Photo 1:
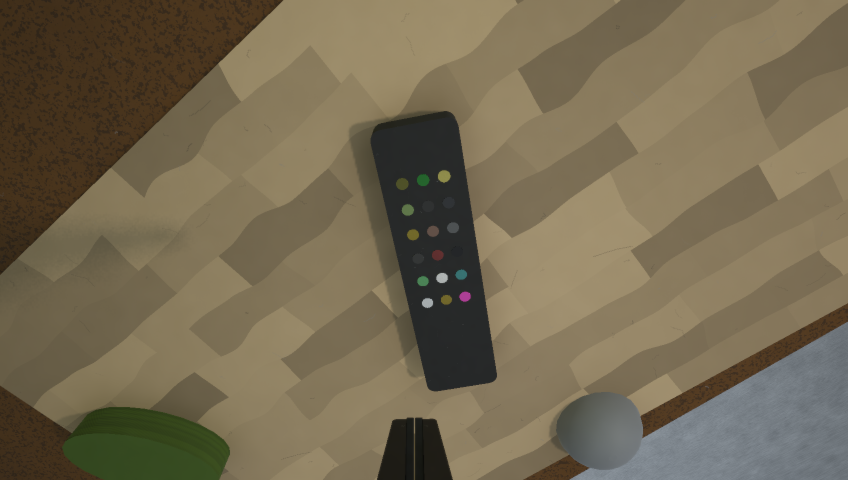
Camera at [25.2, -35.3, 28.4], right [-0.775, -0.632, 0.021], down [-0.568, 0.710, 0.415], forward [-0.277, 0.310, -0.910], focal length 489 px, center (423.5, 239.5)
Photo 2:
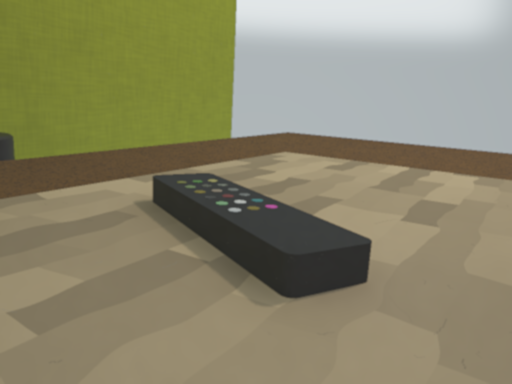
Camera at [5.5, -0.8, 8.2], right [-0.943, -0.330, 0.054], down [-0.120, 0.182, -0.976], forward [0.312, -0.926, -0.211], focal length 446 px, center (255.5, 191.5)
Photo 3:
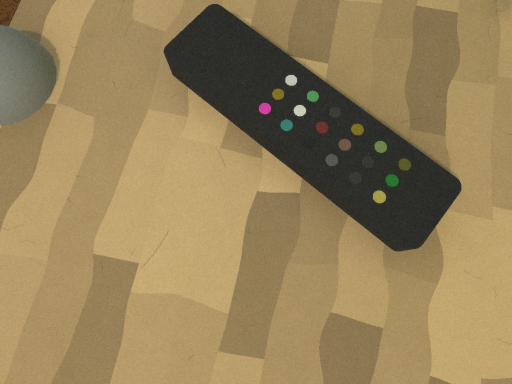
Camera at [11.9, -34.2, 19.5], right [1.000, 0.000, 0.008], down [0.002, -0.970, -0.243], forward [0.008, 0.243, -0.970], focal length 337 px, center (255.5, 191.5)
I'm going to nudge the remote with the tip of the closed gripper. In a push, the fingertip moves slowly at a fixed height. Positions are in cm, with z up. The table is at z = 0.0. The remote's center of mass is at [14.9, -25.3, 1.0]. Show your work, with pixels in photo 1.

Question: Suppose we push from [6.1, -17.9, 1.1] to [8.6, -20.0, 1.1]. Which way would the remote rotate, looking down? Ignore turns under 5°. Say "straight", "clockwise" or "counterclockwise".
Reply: Center of mass: [440, 264]
Path: [467, 403] to [460, 368]
The line of the push goes through the center of mass.
That leaves almost no lever to turn it.
Answer: straight
